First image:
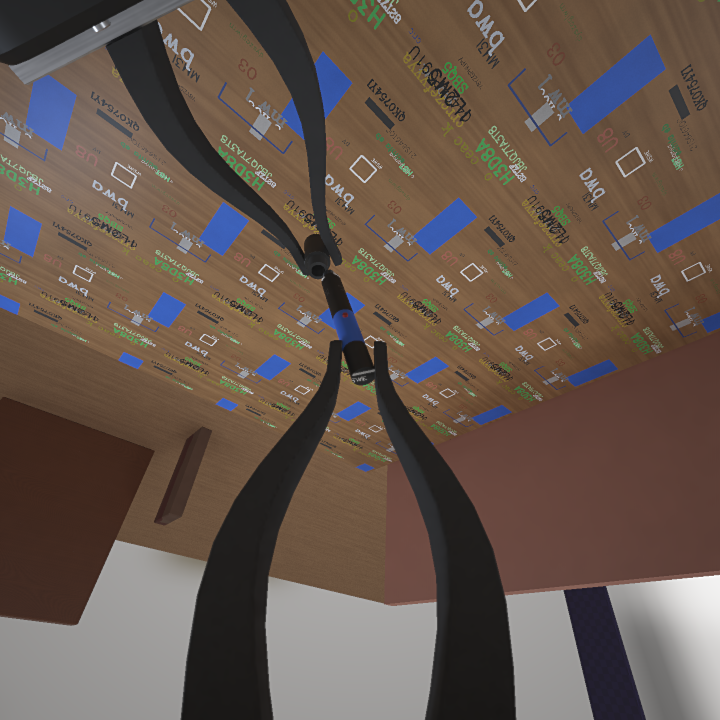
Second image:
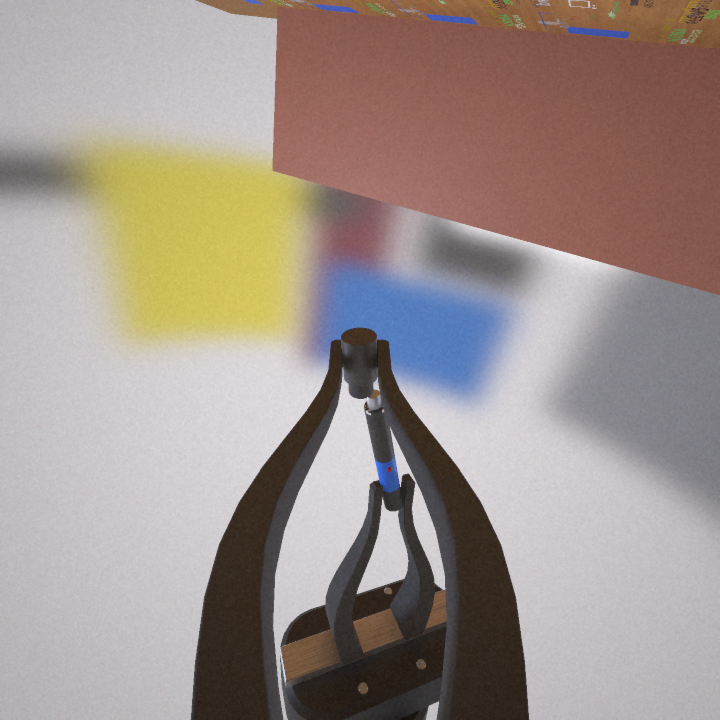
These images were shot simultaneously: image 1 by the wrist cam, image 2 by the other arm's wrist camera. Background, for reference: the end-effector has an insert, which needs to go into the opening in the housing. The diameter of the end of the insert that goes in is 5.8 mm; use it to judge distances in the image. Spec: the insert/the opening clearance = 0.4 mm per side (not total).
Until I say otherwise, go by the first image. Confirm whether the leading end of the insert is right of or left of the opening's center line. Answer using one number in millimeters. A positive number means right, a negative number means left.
5
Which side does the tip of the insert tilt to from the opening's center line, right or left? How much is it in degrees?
Left, 7°
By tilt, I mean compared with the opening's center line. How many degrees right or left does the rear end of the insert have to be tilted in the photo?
7° left.
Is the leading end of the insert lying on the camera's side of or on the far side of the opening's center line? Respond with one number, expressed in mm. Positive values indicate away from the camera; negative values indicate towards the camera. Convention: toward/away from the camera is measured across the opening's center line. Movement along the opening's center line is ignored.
1
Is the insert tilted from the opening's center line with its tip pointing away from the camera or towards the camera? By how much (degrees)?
Away, 2°
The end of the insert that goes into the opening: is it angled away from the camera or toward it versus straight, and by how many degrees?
Away from the camera, 2°
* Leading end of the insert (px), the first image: [328, 274]
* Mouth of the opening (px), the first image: [318, 270]
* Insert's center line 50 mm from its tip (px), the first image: [352, 343]
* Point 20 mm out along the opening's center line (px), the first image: [319, 296]
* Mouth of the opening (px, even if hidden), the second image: [361, 391]
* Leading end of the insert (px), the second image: [372, 393]
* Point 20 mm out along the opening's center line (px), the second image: [362, 430]
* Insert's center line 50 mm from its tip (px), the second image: [388, 478]
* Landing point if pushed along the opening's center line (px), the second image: [372, 387]
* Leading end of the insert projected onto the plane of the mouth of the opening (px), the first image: [328, 271]
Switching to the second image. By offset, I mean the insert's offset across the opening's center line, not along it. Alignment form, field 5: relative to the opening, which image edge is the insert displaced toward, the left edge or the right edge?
Right edge
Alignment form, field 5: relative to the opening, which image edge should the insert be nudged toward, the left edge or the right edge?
Left edge
